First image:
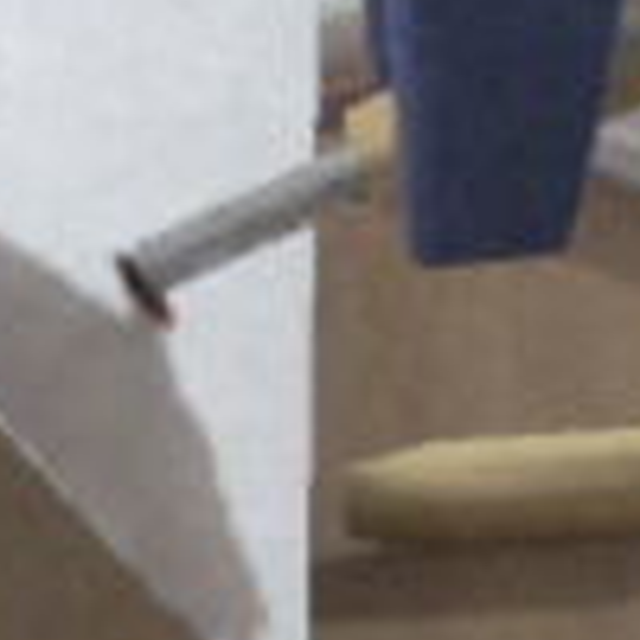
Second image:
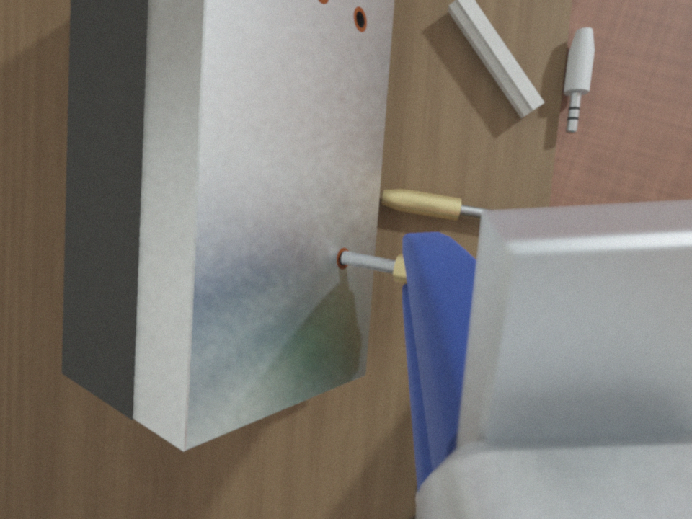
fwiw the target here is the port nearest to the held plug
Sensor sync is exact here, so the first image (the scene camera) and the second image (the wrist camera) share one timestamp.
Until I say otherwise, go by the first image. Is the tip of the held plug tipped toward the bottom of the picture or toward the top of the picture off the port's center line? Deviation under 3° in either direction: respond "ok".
up

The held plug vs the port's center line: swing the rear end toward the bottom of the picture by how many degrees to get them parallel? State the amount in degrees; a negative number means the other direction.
-12.4
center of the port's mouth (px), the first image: (144, 291)
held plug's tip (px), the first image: (139, 273)
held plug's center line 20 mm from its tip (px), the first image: (399, 152)
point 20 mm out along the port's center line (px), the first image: (371, 115)
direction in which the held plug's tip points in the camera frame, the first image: [-0.85, 0.37, 0.37]
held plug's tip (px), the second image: (342, 257)
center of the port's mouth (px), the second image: (343, 258)
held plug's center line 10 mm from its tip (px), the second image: (372, 262)
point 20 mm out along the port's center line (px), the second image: (400, 265)
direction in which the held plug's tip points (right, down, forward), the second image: [-0.89, -0.17, 0.42]
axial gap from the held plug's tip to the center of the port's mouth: 0.5 mm
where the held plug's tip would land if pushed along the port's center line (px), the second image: (341, 257)
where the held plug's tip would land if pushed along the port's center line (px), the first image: (134, 277)
